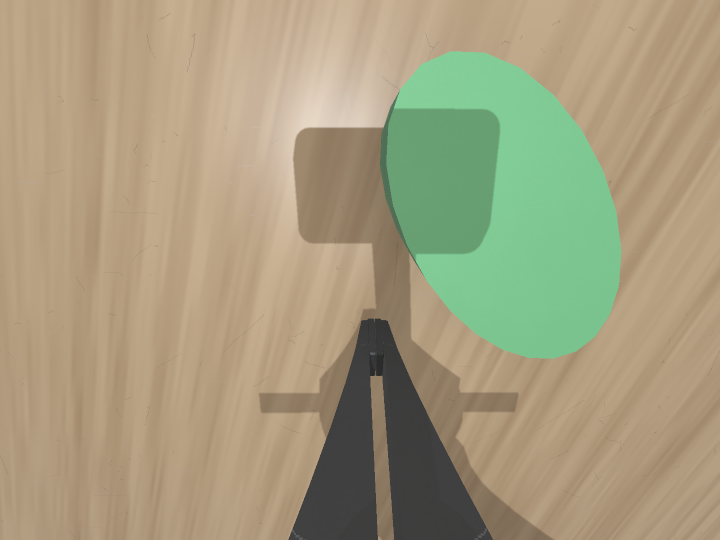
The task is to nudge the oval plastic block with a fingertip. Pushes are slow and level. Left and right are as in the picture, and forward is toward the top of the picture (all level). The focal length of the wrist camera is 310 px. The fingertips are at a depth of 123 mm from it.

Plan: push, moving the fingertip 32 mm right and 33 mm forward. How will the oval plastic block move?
It slides along with almost no turn.

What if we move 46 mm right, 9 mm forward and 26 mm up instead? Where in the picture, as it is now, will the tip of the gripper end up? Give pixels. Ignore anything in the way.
[525, 343]
